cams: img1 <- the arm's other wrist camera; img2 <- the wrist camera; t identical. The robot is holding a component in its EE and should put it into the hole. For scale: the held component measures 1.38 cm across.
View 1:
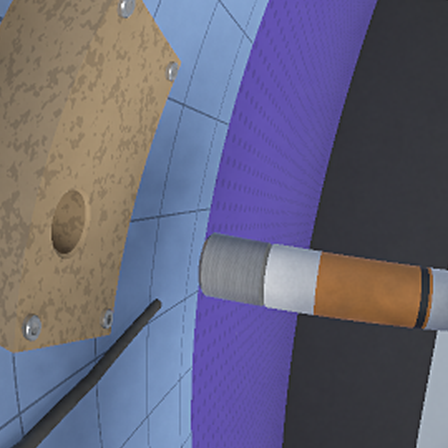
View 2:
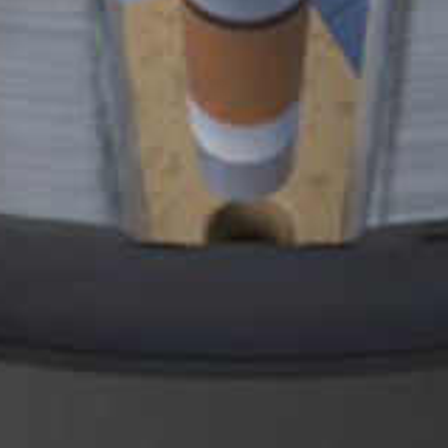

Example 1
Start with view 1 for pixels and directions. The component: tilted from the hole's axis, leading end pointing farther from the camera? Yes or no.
no
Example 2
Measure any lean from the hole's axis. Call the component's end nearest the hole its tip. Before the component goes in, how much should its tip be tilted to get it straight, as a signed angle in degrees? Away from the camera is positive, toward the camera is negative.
+1.5°
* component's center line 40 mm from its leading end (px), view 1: (382, 292)
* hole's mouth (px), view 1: (71, 223)
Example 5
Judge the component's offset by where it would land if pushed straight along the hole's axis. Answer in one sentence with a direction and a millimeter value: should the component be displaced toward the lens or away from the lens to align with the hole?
It should be displaced 1 mm away from the lens.
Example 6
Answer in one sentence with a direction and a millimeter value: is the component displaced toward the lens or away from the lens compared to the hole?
It is displaced 1 mm toward the lens.
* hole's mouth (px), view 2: (252, 231)
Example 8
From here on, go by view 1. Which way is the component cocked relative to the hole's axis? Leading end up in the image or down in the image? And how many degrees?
down, 3.7°
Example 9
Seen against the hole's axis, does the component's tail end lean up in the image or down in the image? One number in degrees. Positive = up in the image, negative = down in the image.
+3.7
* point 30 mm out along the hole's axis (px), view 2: (253, 180)
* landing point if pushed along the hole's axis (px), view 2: (245, 231)
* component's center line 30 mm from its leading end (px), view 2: (245, 60)
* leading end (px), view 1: (206, 263)
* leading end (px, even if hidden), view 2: (245, 161)
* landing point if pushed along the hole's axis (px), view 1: (70, 220)
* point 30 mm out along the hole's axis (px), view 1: (171, 255)
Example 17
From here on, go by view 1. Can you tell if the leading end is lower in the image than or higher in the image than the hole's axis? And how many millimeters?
0 mm
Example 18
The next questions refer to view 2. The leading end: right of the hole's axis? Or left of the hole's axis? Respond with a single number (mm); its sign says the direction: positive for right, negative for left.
-1
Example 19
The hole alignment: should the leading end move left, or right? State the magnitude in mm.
right, 1 mm
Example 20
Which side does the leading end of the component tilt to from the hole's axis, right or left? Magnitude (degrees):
0.0°
